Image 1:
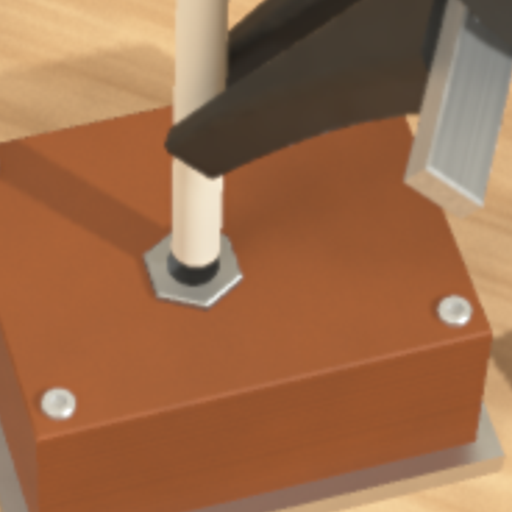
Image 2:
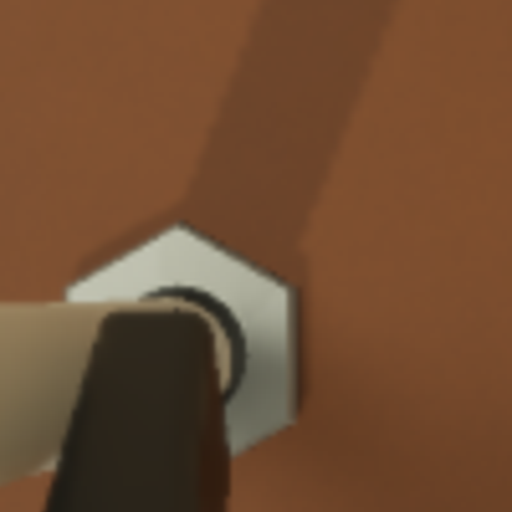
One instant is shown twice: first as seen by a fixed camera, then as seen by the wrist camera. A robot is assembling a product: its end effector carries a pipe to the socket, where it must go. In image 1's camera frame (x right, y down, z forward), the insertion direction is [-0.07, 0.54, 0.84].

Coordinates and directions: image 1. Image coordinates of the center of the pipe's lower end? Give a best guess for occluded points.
[195, 246]
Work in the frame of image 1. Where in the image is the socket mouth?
[193, 264]
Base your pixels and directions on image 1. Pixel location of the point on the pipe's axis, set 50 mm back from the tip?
[200, 72]
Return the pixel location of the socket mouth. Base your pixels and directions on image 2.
[177, 354]
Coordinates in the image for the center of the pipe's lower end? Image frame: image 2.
[166, 362]
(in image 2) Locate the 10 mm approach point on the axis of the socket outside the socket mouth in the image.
[147, 360]
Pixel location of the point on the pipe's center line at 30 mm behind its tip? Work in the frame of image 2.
[58, 382]
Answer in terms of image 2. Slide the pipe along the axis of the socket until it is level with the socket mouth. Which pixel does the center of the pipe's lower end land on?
[182, 359]
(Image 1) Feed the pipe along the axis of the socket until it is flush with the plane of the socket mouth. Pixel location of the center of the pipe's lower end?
[195, 263]
